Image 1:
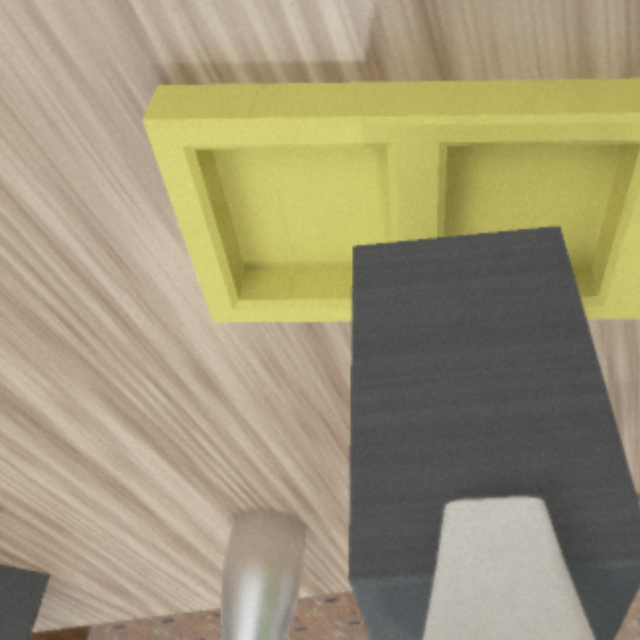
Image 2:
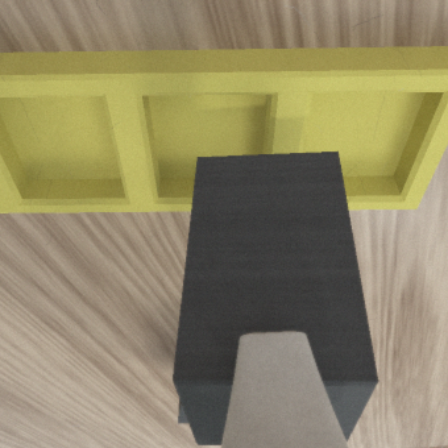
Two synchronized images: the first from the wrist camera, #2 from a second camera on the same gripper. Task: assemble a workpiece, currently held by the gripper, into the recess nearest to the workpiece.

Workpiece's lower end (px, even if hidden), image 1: (457, 313)
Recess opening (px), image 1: (531, 234)
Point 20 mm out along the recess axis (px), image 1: (539, 283)
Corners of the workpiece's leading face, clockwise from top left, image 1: (356, 246), (555, 226), (539, 367), (380, 381)
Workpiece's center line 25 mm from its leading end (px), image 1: (467, 389)
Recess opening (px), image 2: (208, 154)
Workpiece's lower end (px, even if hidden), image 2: (265, 205)
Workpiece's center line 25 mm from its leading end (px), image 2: (267, 258)
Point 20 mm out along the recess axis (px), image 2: (208, 187)
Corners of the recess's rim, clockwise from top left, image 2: (141, 98), (272, 97), (262, 199), (157, 200)
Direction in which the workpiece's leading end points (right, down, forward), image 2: [0.05, -0.83, 0.55]
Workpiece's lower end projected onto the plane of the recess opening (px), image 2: (261, 154)
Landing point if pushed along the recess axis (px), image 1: (453, 235)
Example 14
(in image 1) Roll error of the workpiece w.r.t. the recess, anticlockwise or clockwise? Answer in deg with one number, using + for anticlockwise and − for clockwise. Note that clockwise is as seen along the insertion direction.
3.9
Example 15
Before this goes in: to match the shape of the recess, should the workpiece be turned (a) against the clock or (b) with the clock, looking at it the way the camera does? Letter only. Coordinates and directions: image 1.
b
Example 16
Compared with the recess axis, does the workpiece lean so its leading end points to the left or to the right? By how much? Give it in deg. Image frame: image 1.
2.6° left
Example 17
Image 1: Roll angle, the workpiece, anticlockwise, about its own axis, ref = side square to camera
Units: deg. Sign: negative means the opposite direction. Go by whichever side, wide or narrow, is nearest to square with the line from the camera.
-4.1
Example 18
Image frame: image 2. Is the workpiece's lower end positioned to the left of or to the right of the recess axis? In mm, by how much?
21 mm right
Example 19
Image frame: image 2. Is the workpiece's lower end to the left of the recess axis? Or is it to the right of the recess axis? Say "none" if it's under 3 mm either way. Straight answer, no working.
Right
